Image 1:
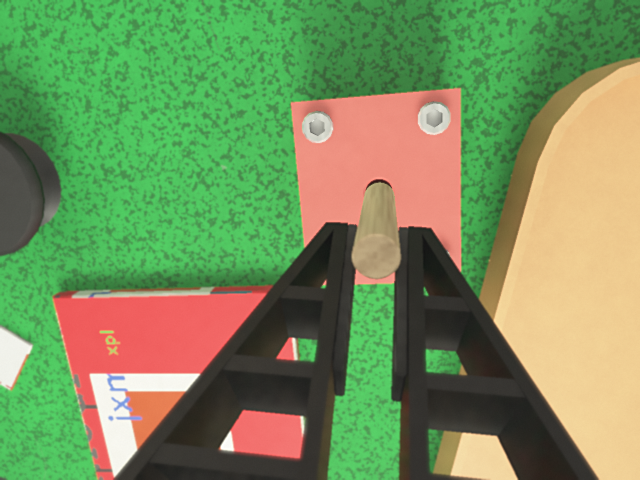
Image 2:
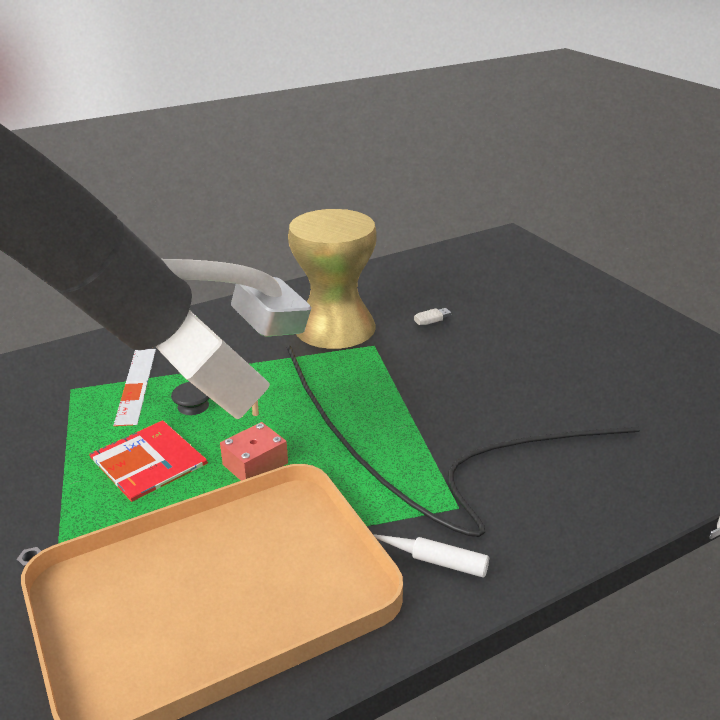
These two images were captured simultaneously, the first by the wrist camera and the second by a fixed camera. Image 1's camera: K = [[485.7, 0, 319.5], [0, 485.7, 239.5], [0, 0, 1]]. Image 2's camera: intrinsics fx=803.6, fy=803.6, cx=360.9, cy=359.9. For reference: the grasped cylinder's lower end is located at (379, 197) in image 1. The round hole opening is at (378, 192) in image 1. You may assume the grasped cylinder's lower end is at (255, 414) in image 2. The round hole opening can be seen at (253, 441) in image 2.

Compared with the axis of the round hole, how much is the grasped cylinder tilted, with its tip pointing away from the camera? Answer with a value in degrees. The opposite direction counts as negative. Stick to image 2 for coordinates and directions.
0
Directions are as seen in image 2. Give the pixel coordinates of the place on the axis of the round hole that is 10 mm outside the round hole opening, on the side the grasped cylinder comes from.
(252, 432)
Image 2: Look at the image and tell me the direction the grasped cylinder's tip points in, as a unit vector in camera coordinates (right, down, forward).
[0.01, 0.84, 0.54]
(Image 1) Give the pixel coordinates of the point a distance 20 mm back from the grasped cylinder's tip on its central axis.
(377, 228)
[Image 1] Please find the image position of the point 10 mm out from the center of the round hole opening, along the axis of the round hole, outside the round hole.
(378, 202)
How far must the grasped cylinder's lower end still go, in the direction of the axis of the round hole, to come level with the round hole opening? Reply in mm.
26.4 mm
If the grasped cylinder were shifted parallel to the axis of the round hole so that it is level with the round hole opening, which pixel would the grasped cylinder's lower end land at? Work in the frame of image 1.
(380, 173)
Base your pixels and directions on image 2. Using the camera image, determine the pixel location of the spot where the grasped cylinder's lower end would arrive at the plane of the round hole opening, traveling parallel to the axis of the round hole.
(258, 439)
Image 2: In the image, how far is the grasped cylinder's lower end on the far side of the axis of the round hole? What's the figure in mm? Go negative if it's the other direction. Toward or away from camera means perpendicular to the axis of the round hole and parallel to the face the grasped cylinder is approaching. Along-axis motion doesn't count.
1.7
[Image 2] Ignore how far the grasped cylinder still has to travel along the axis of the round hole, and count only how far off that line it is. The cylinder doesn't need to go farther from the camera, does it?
No, it doesn't.
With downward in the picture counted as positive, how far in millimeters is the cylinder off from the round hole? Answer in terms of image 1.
-4.3 mm
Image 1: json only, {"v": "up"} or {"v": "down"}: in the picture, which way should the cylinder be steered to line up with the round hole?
{"v": "down"}
